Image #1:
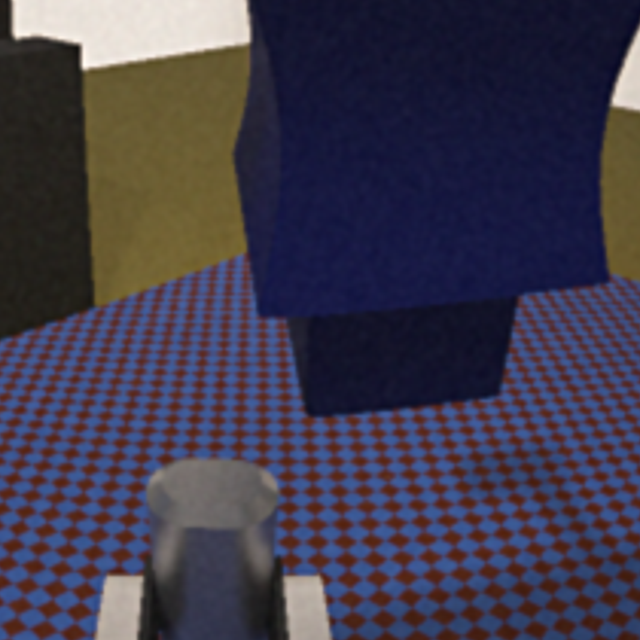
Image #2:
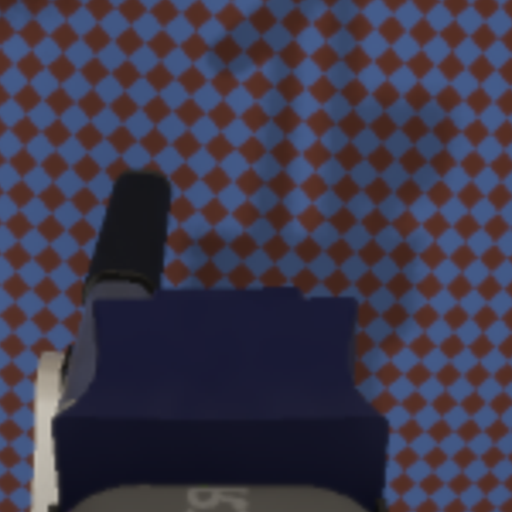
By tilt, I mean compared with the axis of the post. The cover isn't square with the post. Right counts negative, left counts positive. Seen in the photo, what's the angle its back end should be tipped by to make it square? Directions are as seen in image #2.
-2°
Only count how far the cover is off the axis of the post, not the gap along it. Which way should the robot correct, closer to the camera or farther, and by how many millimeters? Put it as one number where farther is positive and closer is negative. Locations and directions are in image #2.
+22.9 mm
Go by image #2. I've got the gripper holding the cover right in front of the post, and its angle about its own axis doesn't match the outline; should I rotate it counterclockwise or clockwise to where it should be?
Rotate it 5° clockwise.
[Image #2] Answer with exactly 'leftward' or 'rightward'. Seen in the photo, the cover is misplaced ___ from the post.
rightward
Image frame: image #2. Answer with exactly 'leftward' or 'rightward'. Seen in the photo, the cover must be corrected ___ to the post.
leftward
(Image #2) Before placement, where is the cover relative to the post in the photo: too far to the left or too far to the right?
It's too far to the right.
